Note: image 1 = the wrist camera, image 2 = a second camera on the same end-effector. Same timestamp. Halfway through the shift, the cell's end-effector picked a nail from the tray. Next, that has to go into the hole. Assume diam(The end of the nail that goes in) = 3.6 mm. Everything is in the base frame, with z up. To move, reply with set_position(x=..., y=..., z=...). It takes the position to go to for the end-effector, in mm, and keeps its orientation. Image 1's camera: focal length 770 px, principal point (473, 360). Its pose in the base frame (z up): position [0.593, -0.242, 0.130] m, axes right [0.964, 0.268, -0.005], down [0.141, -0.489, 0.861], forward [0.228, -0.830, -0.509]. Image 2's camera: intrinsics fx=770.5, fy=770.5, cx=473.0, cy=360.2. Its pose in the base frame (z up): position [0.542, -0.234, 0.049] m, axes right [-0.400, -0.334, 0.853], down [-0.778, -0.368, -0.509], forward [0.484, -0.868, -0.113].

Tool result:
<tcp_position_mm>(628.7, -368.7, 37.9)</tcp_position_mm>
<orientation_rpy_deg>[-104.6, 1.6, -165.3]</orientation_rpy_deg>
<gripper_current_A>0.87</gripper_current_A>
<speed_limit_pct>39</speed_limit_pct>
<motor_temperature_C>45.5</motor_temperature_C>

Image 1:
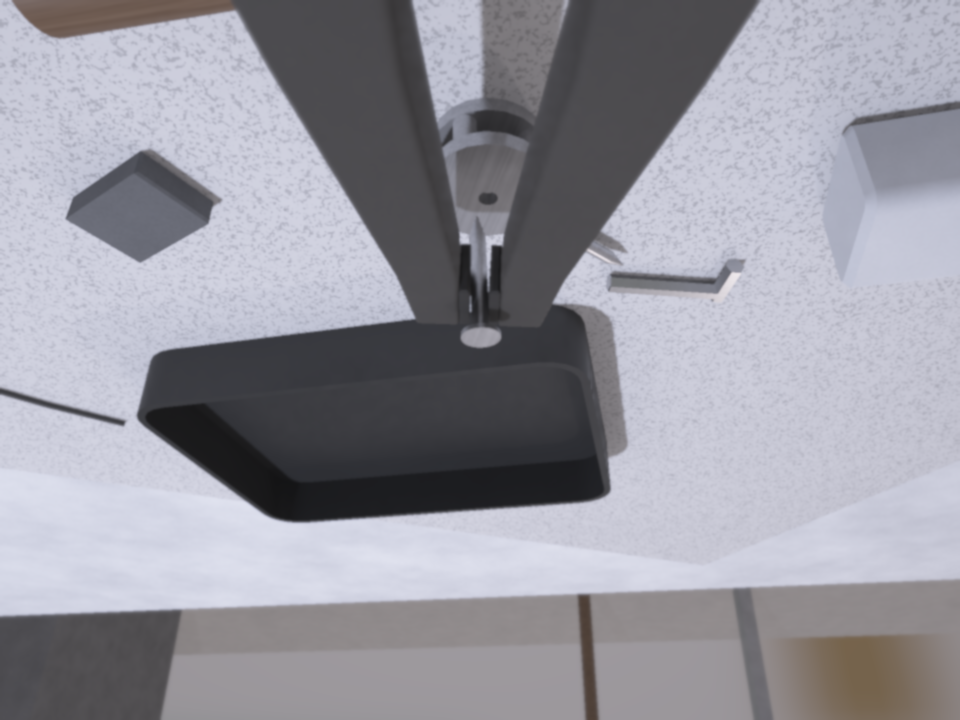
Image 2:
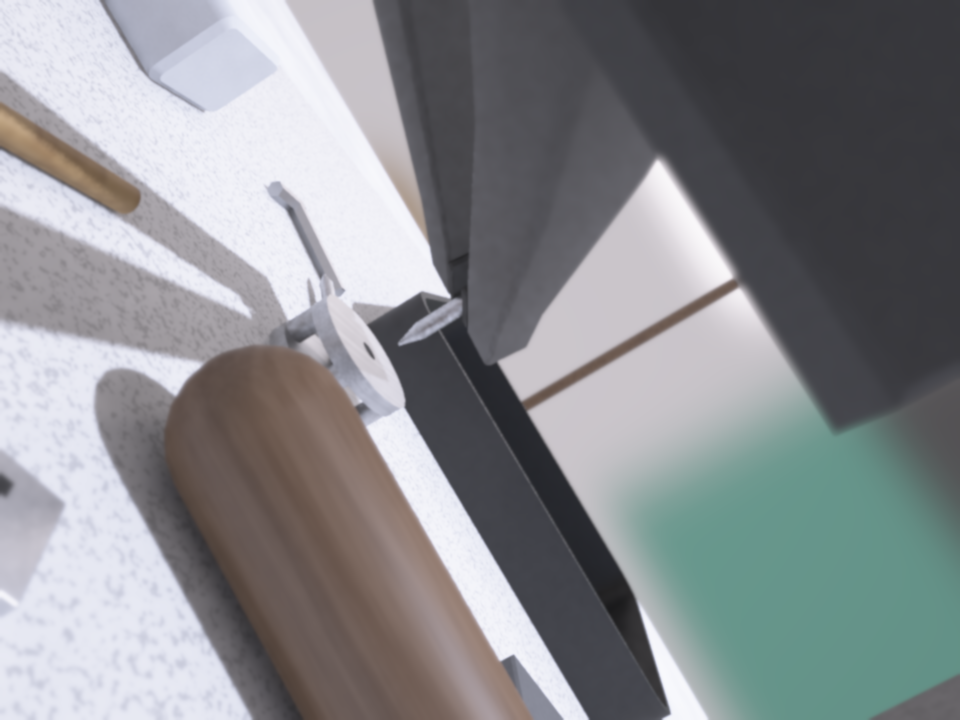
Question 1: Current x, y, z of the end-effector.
(628.7, -368.7, 37.9)
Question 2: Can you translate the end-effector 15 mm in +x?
set_position(x=643.7, y=-368.7, z=37.9)
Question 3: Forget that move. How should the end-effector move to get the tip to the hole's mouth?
set_position(x=631.4, y=-369.2, z=31.6)
